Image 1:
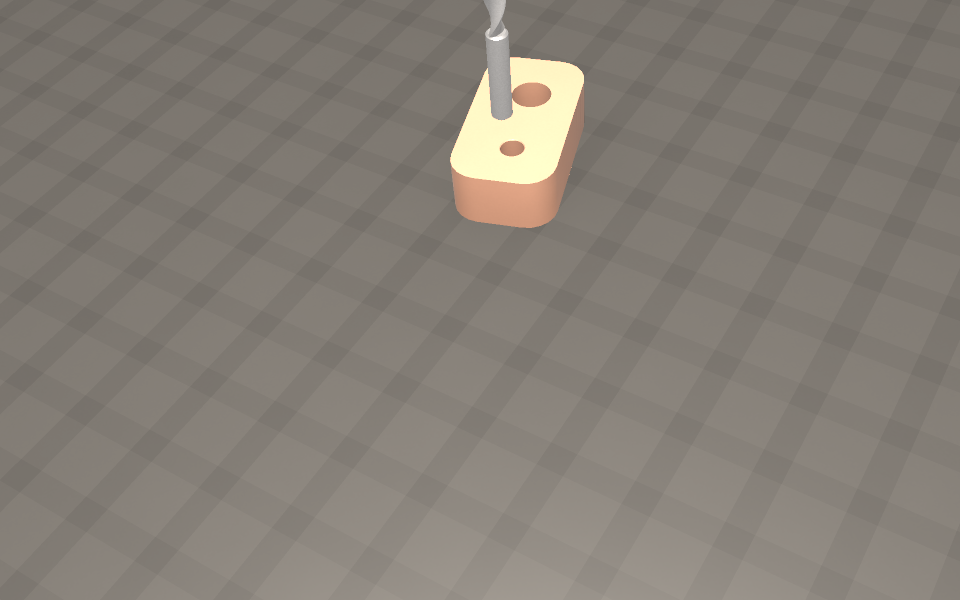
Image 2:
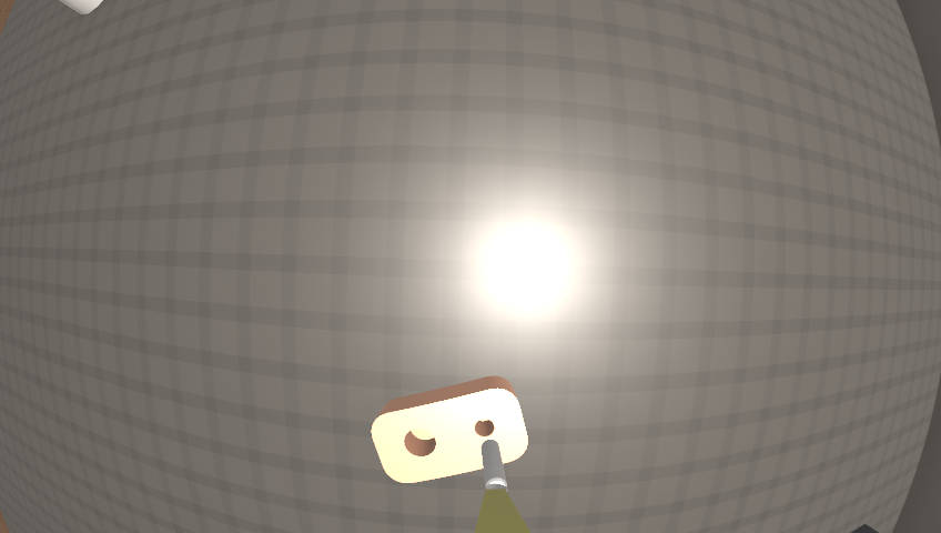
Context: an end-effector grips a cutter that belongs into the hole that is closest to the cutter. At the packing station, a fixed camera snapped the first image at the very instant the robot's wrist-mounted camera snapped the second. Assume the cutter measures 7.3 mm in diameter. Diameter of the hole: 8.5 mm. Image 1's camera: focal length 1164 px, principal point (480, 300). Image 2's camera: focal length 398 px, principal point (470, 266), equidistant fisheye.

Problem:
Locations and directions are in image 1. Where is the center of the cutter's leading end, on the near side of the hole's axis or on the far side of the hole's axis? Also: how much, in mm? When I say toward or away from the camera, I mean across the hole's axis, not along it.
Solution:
0 mm
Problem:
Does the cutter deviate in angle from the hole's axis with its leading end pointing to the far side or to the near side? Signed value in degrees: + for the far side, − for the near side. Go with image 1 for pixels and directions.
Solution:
1
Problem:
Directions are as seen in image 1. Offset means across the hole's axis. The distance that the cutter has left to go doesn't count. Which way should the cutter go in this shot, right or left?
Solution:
It should go right.
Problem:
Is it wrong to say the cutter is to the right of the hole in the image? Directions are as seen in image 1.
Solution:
Yes
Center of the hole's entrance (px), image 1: (512, 147)
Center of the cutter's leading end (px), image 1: (502, 114)
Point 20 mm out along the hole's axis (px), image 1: (509, 101)
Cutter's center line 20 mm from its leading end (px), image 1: (498, 66)
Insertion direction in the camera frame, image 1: [0.07, 0.67, 0.74]
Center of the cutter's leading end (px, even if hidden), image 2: (490, 446)
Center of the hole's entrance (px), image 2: (484, 428)
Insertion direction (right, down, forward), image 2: [0.00, 0.00, 1.00]
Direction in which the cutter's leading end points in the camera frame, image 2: [-0.02, 0.02, 1.00]
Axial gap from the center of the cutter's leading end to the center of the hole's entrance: 15 mm
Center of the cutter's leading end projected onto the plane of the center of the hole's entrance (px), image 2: (488, 432)
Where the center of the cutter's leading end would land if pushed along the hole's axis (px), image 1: (504, 149)
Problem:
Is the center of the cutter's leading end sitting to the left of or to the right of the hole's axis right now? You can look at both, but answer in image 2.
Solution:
Right
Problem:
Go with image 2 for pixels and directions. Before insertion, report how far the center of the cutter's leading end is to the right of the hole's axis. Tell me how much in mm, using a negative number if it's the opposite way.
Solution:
1
